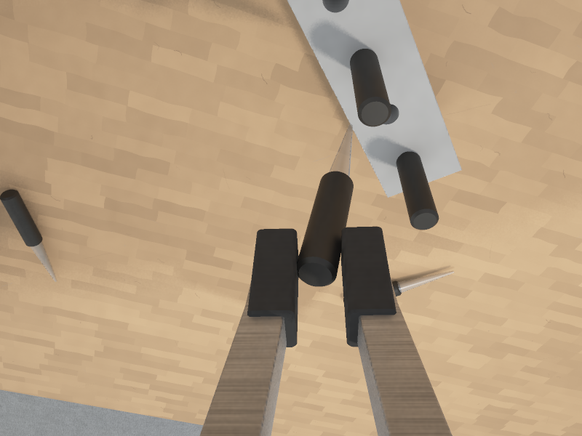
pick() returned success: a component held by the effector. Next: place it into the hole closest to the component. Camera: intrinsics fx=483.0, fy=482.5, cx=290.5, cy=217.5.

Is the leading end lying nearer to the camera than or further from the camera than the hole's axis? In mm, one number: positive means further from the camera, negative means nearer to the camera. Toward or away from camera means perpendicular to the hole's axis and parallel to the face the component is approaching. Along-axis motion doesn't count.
-8.6
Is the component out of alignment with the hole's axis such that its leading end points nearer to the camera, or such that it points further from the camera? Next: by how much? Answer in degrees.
4° further
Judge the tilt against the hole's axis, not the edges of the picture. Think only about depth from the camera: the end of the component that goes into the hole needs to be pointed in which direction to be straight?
Toward the camera
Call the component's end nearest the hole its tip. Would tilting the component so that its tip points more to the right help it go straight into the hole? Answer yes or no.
no
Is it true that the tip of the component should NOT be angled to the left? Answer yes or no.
no
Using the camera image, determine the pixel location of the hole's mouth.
(387, 114)
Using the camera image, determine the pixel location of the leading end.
(350, 125)
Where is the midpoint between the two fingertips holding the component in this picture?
(319, 245)
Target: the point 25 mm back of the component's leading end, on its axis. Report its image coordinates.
(341, 163)
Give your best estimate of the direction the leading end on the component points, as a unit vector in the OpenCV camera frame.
[0.21, -0.62, 0.76]
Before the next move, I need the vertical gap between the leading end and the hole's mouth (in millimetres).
16.9
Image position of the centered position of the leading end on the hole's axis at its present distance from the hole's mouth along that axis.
(393, 137)
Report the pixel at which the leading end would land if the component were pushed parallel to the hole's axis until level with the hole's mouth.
(347, 102)
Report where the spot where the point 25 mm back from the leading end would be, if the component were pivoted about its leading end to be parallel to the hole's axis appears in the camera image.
(356, 166)
